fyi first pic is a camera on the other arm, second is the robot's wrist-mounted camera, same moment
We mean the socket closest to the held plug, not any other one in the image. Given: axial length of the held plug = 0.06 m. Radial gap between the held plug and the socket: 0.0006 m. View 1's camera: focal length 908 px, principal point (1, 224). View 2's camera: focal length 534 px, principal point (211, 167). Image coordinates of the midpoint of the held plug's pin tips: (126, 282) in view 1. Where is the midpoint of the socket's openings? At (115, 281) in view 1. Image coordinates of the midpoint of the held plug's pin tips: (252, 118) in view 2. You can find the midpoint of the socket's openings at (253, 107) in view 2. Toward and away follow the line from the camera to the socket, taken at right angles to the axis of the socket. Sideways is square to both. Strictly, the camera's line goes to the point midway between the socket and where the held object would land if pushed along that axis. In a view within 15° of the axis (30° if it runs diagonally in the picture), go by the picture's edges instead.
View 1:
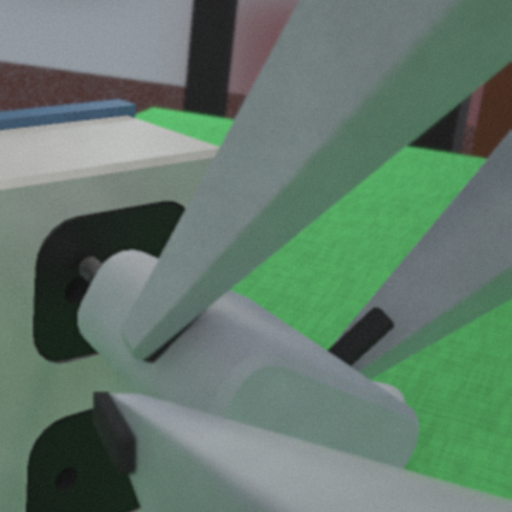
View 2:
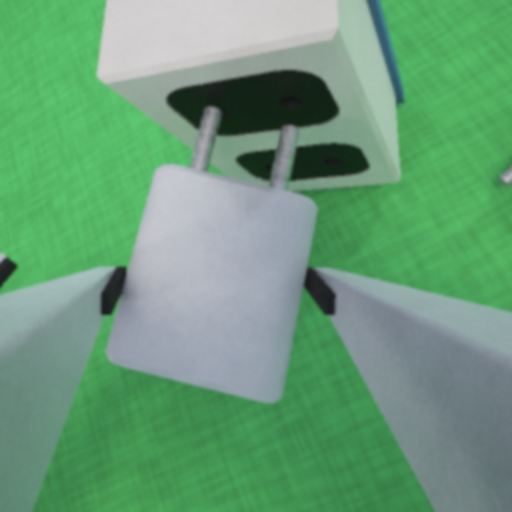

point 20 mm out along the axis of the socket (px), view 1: (181, 320)
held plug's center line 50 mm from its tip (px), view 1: (275, 405)
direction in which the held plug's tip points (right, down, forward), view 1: [-0.32, -0.31, 0.90]
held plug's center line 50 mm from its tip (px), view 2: (203, 329)
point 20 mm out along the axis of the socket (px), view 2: (251, 186)
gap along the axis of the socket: 3.1 mm
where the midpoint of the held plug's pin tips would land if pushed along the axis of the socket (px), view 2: (252, 106)
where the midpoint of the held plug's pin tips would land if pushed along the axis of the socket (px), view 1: (117, 277)
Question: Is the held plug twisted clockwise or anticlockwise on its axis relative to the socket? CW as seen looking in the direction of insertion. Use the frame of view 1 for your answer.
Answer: clockwise
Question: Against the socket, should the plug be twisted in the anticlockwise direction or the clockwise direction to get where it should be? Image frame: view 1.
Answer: anticlockwise
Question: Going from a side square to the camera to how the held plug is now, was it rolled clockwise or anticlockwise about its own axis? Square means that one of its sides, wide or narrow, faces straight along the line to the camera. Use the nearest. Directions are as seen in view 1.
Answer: anticlockwise
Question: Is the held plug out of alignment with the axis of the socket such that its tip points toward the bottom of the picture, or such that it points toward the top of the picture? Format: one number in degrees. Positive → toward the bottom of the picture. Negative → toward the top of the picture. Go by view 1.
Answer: -5.2
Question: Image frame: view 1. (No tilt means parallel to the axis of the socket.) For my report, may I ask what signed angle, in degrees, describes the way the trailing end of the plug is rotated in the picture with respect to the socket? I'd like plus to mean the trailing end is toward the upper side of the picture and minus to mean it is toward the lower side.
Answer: -5.2°
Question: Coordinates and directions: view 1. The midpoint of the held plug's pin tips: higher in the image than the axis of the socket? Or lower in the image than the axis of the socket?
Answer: higher
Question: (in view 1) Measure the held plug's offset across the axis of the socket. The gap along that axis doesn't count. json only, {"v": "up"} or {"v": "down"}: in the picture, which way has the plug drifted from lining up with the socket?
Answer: {"v": "up"}
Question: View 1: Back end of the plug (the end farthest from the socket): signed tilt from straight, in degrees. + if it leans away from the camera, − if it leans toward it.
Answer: -10.0°
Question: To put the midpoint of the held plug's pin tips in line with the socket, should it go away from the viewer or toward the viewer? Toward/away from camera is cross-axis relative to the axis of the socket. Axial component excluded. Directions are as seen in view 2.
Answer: away
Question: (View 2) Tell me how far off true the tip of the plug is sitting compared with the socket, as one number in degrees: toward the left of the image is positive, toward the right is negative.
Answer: -10.9°
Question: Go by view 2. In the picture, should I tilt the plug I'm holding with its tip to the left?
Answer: Yes
